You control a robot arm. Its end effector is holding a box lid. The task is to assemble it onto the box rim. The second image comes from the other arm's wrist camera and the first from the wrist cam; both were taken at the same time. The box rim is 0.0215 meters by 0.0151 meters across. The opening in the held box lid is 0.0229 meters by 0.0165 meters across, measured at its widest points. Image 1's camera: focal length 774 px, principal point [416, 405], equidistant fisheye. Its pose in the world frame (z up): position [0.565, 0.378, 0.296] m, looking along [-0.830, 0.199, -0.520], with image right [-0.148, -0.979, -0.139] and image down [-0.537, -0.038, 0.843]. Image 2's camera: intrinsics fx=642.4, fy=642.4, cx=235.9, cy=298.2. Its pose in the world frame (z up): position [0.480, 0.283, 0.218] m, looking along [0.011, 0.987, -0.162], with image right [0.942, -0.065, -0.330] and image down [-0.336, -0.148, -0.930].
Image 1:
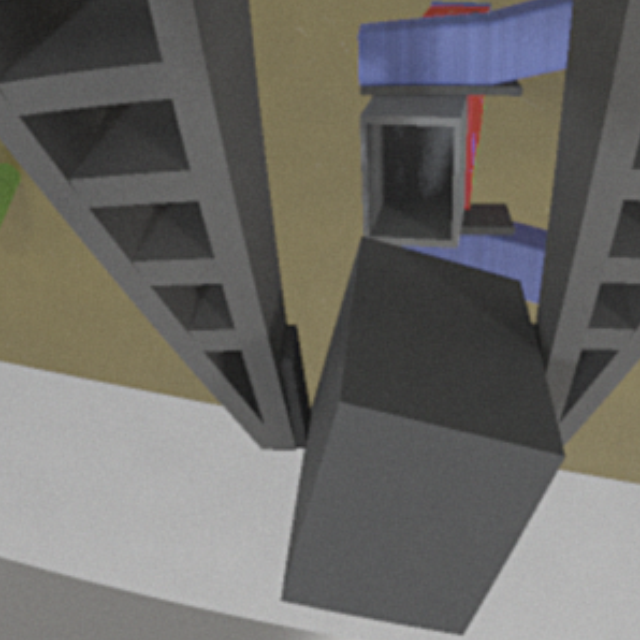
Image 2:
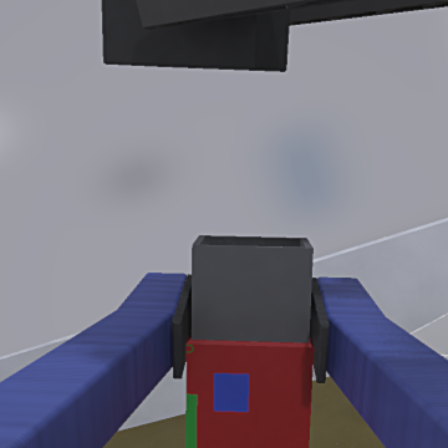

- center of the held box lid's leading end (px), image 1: [410, 346]
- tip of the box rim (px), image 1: [410, 183]
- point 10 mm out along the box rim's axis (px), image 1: [401, 208]
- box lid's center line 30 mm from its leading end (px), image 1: [410, 514]
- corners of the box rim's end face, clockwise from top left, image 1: [359, 115], [461, 118], [457, 248], [363, 243]
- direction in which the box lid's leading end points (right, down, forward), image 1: [-0.01, -0.59, 0.81]
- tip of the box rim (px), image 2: [252, 241]
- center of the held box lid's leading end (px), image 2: [199, 68]
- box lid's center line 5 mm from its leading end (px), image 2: [199, 37]
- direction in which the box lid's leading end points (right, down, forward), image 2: [-0.04, 0.94, 0.33]
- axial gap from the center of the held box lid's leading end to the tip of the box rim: 30.3 mm
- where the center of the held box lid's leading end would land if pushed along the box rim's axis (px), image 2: [197, 242]
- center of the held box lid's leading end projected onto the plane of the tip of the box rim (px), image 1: [433, 243]
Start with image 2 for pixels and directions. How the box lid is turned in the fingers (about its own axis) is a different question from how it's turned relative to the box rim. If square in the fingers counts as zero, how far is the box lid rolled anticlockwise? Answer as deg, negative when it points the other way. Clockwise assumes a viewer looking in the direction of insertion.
-17
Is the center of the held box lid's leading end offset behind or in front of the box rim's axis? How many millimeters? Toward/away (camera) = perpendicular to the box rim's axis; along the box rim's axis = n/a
in front, 3.2 mm
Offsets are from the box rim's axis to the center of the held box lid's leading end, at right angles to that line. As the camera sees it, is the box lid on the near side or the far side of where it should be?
the near side
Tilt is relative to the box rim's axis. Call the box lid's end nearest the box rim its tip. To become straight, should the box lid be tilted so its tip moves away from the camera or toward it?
It should be tilted so its tip moves toward the camera.
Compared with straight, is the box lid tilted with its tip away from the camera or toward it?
It's tilted with its tip away from the camera.
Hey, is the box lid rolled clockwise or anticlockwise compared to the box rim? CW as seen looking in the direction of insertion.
clockwise
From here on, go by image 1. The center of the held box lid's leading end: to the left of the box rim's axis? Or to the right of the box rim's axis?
right
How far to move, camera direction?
8.9 mm toward the camera.
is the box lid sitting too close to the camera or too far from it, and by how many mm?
too far from the camera, 8.9 mm
